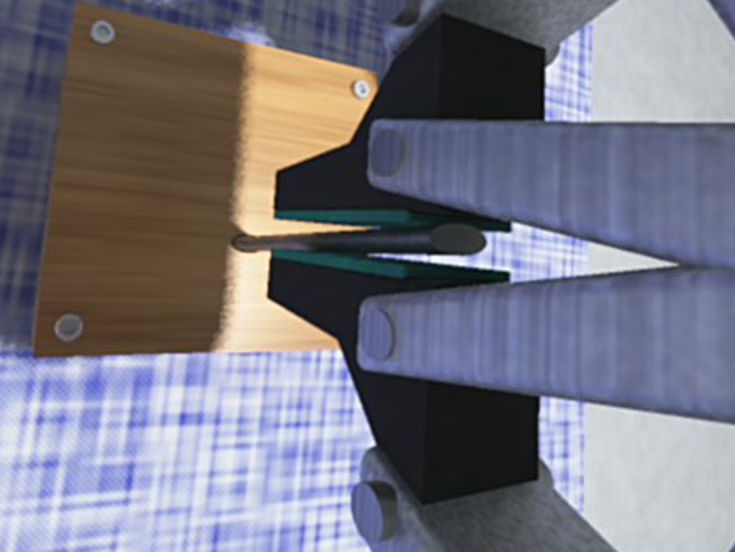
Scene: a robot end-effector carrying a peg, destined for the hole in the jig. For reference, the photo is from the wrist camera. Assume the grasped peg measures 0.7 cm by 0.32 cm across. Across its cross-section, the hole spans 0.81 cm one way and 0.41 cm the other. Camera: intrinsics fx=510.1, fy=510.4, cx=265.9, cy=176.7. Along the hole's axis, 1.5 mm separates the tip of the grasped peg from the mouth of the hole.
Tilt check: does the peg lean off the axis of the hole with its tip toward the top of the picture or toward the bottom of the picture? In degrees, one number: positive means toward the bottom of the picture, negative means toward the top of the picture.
2
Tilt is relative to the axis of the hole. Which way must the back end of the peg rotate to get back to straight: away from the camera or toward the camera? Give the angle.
Away from the camera, 4°
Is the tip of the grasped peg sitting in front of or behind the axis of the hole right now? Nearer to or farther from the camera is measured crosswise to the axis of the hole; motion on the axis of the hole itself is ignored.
in front
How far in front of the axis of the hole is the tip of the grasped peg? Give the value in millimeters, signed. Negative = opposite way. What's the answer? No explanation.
0.7
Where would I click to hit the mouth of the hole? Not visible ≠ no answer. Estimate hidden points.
[248, 243]
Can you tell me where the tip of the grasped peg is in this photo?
[248, 243]
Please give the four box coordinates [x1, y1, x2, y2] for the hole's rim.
[231, 234, 265, 253]
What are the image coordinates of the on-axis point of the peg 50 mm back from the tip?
[381, 241]
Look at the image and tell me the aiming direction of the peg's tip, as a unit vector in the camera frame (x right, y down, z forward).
[-0.36, 0.13, 0.93]
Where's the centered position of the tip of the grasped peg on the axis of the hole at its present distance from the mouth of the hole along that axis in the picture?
[251, 244]
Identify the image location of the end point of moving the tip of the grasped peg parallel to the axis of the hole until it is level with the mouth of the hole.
[245, 243]
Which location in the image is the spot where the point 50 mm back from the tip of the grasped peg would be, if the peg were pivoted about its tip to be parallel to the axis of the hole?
[402, 256]
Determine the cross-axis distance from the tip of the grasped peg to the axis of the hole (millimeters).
0.7 mm
